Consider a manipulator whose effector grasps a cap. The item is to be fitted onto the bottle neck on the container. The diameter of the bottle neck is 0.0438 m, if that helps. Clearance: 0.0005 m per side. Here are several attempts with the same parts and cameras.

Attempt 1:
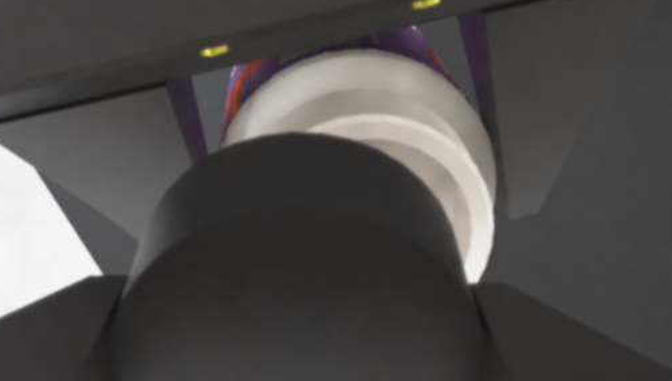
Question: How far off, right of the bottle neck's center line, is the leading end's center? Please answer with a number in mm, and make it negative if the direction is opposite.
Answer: -12
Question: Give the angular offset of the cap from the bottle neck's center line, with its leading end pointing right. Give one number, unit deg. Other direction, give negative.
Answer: +3
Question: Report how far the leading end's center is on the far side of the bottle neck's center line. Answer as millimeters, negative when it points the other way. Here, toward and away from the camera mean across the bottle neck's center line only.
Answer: -4

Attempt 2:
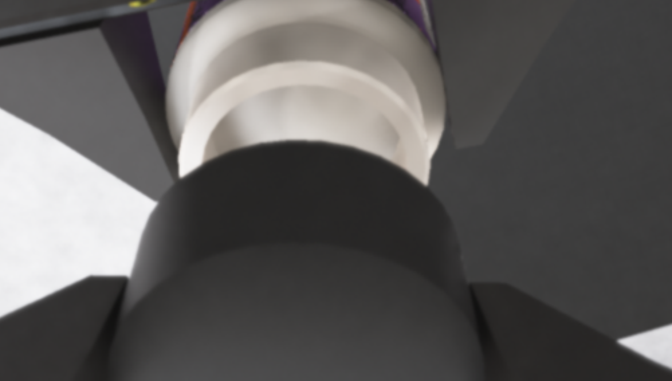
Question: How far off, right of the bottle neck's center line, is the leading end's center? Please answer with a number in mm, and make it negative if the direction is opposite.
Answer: 0
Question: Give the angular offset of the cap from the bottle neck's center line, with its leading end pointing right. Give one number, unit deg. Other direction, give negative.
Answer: 0
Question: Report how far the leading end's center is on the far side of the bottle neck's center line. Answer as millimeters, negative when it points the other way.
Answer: 0

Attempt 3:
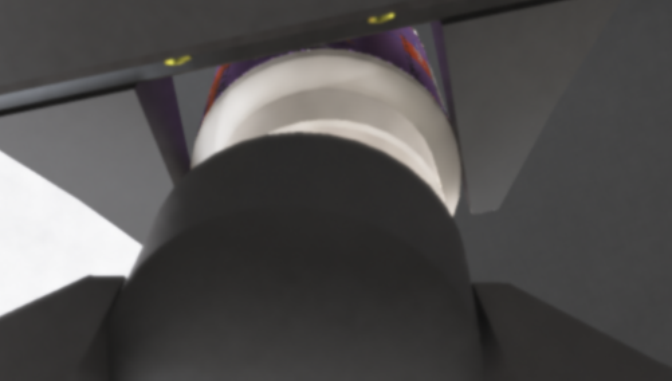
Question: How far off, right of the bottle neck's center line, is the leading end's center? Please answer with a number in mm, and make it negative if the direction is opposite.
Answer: -4
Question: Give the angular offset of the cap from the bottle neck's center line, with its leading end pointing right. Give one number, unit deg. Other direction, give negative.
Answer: +4
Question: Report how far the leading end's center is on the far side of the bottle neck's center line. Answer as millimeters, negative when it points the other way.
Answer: -7

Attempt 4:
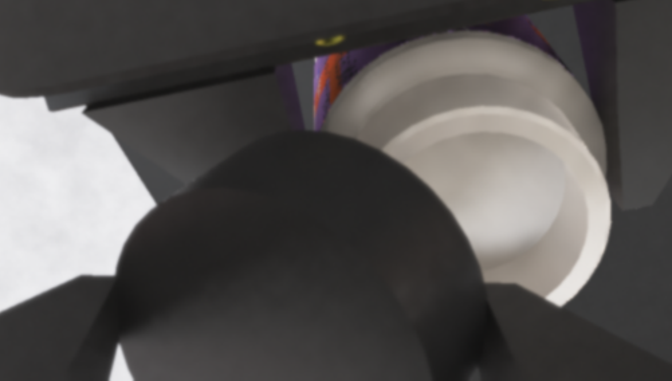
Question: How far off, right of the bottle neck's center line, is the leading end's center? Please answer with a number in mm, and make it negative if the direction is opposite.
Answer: -24
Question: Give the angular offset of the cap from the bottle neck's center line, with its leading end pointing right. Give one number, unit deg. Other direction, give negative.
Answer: +27

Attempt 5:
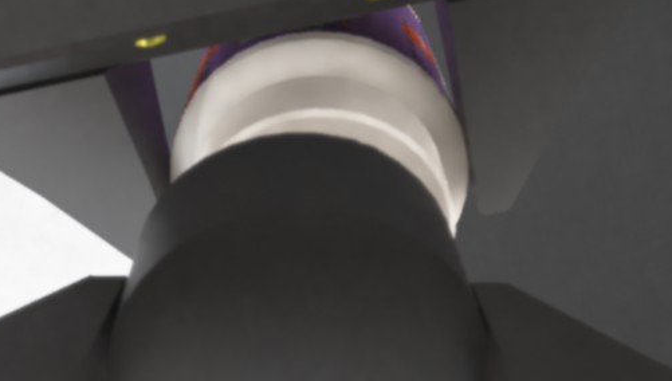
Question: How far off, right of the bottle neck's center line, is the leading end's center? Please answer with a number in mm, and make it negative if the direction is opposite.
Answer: -4
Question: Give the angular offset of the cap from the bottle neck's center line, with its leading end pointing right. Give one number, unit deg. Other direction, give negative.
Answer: -2
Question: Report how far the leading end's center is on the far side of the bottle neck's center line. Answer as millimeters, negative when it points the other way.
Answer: +1

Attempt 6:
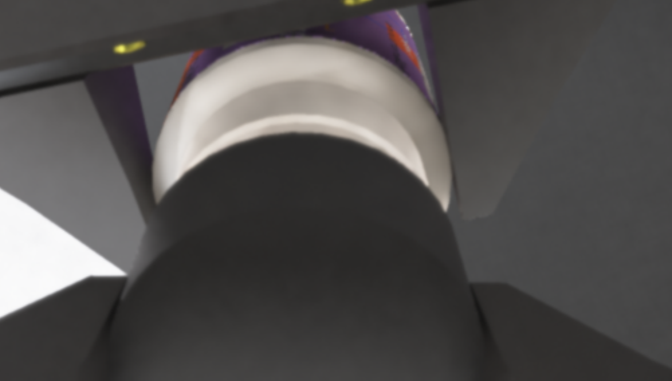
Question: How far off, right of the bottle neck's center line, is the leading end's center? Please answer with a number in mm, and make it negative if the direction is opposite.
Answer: 0
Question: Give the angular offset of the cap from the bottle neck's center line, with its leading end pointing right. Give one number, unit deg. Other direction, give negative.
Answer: 0
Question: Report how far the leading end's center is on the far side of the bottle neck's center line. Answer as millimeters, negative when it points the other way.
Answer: 0

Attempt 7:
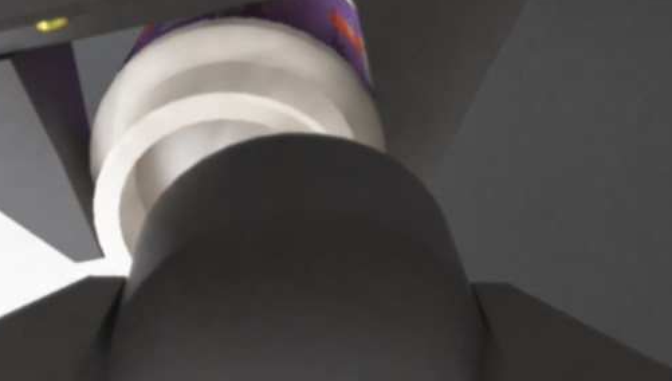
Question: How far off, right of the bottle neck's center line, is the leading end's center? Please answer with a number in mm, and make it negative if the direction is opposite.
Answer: +11
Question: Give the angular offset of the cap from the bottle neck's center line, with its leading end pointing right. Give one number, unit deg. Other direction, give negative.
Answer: -3
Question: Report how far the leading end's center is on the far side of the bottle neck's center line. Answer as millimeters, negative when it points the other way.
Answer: +1

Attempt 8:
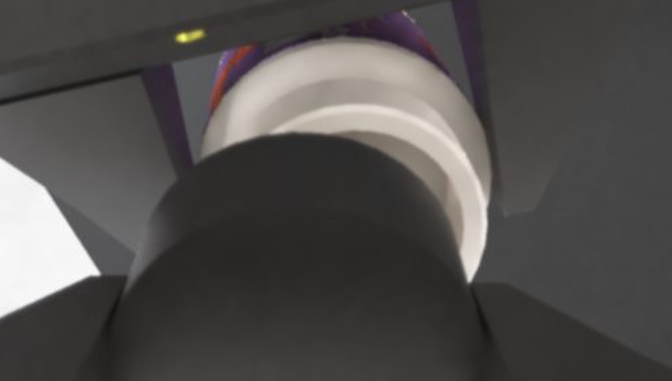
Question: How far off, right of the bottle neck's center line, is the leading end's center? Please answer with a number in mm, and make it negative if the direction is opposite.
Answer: -9
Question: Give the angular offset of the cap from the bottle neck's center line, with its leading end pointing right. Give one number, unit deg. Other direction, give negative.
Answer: +3
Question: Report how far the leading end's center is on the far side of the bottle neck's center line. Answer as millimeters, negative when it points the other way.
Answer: +1
